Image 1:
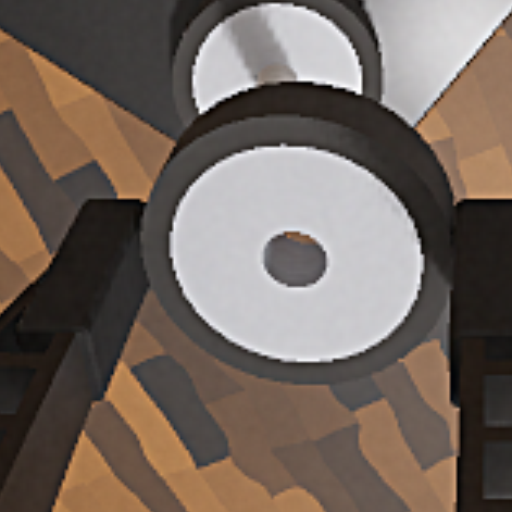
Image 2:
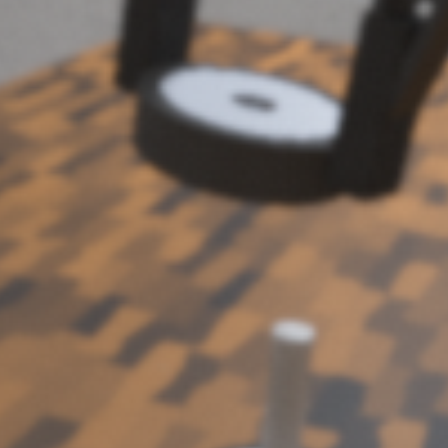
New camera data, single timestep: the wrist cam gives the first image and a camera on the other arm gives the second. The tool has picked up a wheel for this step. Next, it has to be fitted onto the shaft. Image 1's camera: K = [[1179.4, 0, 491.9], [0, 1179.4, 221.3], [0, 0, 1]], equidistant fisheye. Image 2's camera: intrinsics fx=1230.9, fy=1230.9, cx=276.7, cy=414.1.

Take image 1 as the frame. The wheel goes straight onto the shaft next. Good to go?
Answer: Not yet. Tilt the wheel's tail end 7 deg right and 2 deg to the near side, pivoting on its leading end. Shift the wheel 7 mm left and 10 mm to the far side. Then push it straight on.
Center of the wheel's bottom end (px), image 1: [306, 216]
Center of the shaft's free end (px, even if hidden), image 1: [266, 170]
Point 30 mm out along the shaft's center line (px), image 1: [254, 266]
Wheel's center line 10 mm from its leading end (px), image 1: [295, 256]
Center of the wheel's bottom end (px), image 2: [243, 161]
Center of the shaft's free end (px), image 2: [293, 331]
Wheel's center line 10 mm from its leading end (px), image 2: [254, 106]
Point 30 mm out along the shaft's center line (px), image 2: [309, 178]
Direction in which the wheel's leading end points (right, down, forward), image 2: [-0.19, 0.84, 0.51]
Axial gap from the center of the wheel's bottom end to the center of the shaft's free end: 33 mm
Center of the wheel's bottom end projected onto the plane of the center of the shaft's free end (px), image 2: [230, 330]
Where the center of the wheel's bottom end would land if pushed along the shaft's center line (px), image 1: [312, 117]

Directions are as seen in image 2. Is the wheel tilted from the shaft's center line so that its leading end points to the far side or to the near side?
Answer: Far side
